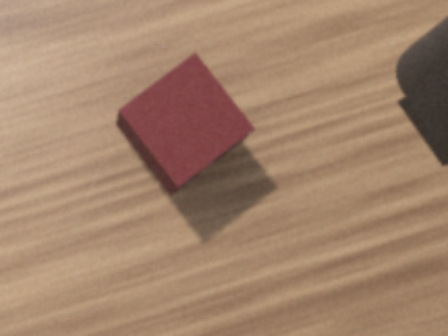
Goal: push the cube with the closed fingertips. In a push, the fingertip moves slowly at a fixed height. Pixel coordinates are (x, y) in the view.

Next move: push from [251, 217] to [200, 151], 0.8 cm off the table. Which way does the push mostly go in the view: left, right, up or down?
up

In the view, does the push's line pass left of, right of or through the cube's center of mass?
Through it

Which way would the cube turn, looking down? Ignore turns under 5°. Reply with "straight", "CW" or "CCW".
straight
